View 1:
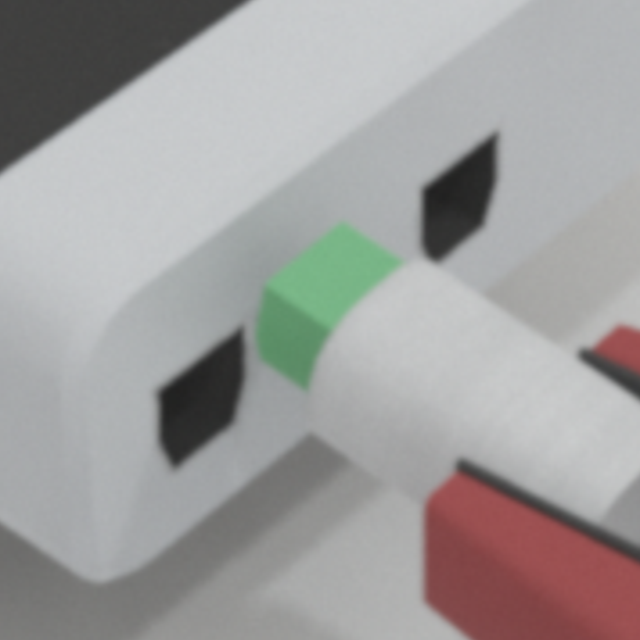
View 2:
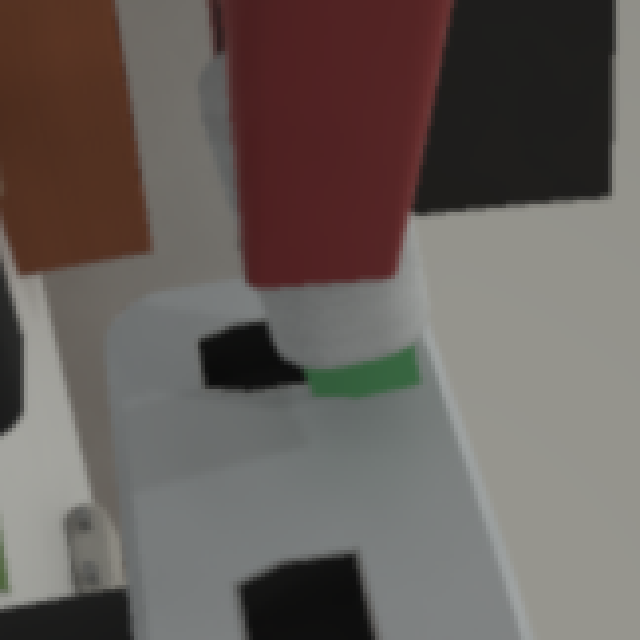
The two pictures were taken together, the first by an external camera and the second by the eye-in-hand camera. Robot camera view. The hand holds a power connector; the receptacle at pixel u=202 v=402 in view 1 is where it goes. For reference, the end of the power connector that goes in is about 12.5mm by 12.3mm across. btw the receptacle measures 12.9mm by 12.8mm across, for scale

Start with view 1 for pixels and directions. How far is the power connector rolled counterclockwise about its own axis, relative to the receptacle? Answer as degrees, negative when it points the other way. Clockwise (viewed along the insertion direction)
-3

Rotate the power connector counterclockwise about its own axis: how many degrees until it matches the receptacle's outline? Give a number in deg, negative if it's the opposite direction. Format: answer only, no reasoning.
+3

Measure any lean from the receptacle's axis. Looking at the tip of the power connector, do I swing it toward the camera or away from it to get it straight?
Away

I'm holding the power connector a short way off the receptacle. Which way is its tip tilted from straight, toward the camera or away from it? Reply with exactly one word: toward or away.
toward

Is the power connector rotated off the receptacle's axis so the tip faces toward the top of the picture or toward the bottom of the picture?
Up

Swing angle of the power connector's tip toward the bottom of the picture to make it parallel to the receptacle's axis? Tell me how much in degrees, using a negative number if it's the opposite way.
+3

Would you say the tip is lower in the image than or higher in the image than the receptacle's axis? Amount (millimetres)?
13.9 mm higher

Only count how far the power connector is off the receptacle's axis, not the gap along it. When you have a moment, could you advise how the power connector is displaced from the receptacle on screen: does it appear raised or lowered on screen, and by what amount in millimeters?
Raised, 13.9 mm

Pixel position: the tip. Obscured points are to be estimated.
(293, 294)

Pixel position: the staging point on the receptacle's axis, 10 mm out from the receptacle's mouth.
(276, 449)

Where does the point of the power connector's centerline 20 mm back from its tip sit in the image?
(454, 403)

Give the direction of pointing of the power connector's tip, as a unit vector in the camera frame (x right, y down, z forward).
[-0.78, -0.52, 0.35]

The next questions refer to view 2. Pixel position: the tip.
(360, 358)

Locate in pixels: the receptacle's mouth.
(252, 356)

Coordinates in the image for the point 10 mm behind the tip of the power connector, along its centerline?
(345, 300)

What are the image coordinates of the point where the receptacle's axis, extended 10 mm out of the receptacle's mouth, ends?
(245, 295)

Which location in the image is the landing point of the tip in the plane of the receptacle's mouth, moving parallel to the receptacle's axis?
(360, 387)

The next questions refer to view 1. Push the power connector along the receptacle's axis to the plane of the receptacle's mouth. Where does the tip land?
(257, 272)

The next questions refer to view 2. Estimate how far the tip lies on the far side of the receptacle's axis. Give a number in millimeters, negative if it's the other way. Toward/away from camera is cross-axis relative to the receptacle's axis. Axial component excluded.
-7.0

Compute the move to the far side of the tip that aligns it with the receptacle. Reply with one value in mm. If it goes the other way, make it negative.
+7.0
